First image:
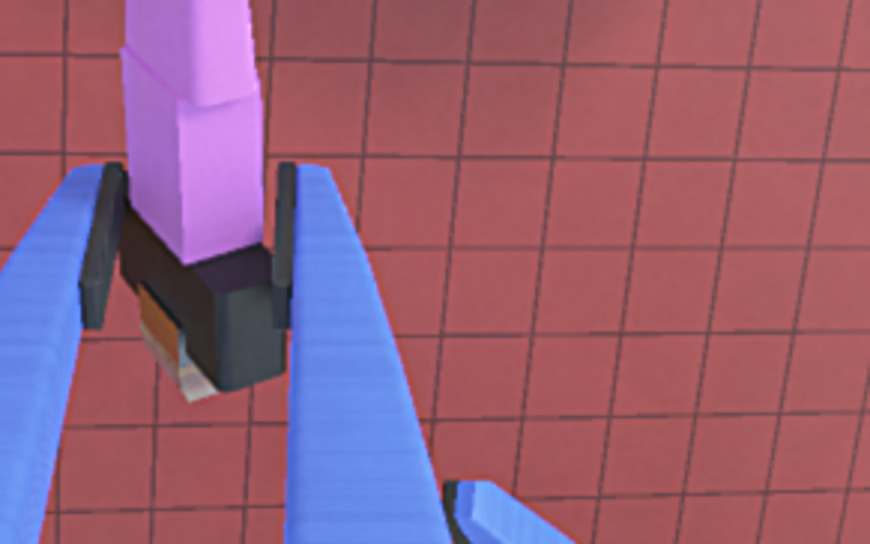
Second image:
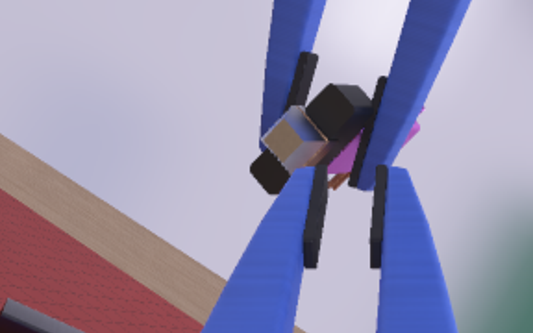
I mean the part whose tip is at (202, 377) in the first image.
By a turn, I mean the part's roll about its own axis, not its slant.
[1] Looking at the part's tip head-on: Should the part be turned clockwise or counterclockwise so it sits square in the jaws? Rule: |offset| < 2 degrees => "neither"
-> Counterclockwise

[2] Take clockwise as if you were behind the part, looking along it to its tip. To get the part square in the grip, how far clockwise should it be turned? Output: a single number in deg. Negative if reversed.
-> 30
